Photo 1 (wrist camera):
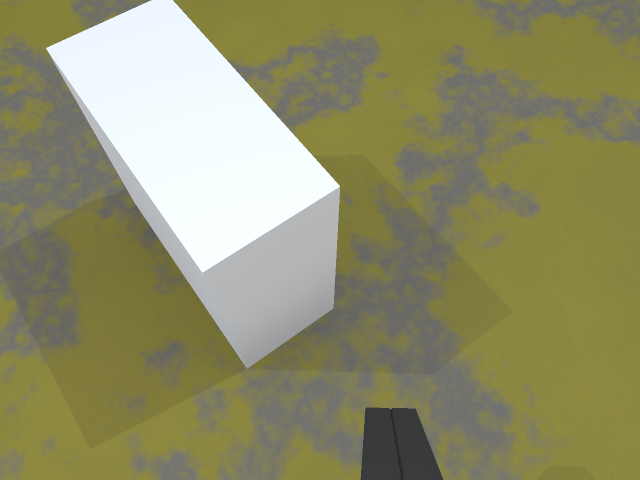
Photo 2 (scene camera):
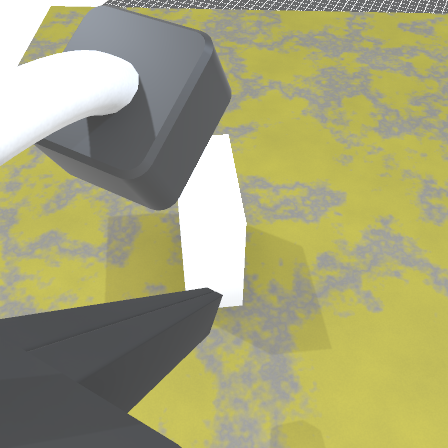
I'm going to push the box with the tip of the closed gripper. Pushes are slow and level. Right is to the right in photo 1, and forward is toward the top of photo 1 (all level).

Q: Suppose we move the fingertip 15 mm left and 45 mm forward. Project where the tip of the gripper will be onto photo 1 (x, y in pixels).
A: [294, 199]

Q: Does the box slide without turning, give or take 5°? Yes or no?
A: No

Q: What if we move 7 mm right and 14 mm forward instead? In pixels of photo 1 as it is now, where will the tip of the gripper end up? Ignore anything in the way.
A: [422, 356]

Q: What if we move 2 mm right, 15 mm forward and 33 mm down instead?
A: [375, 393]

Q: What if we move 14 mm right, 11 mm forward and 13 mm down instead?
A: [451, 390]

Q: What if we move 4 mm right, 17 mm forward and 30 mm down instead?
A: [383, 382]

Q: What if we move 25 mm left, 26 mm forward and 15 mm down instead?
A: [249, 319]

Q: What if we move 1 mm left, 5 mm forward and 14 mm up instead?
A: [385, 389]
